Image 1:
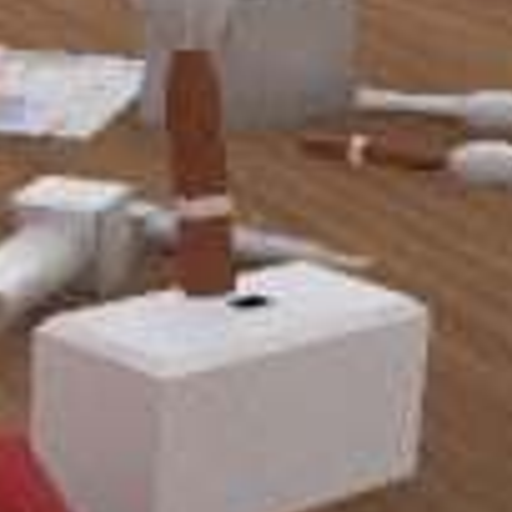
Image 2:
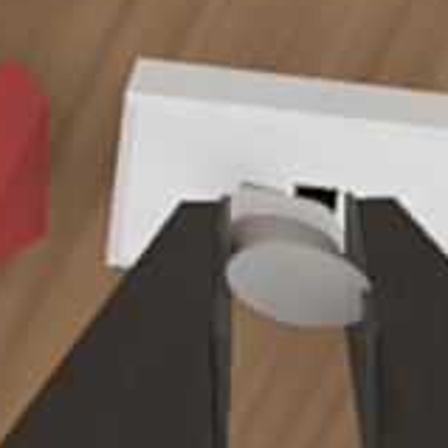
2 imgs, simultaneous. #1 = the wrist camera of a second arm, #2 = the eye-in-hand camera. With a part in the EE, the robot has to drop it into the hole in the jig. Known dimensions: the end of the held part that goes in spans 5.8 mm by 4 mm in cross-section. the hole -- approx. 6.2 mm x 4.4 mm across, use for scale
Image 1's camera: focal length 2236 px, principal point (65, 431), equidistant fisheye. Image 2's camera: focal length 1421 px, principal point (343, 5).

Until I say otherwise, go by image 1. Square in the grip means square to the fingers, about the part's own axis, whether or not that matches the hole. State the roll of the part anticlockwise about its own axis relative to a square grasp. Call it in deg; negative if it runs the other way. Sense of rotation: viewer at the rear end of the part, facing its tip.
-15.1
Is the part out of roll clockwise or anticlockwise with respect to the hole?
Clockwise
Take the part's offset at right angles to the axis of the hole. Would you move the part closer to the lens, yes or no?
No
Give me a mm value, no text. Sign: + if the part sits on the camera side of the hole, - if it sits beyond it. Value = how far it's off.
6
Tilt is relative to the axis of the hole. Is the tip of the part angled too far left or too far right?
Too far right
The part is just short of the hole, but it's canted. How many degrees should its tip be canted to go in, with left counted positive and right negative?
+8.0°
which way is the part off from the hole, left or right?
left
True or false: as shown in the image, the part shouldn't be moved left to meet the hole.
True
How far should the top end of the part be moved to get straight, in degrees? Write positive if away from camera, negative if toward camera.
-8.5°
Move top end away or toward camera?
toward
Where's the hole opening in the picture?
(250, 302)
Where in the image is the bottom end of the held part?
(209, 295)
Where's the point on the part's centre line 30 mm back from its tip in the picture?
(190, 63)
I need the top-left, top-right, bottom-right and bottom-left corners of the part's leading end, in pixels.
(182, 298), (218, 291), (237, 293), (200, 300)
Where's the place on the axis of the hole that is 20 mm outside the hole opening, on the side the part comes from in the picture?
(259, 154)
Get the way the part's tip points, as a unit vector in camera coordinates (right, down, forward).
[0.09, 0.98, 0.20]
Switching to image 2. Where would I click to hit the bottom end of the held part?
(259, 200)
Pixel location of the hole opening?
(315, 201)
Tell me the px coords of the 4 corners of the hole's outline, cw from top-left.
(295, 183), (340, 188), (335, 219), (290, 214)
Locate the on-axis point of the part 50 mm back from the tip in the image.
(282, 247)
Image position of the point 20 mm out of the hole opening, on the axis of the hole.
(324, 249)
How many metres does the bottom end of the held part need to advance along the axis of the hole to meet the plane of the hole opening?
0.002 m
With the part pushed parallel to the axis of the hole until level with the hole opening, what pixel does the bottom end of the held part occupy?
(259, 195)
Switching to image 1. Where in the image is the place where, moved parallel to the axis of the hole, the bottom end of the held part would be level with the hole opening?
(208, 312)
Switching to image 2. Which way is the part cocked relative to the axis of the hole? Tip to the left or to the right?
Left
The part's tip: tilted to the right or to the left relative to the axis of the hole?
Left
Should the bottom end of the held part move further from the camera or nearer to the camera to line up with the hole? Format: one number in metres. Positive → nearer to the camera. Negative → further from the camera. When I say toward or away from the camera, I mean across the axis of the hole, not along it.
-0.002
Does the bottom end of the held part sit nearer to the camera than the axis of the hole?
Yes
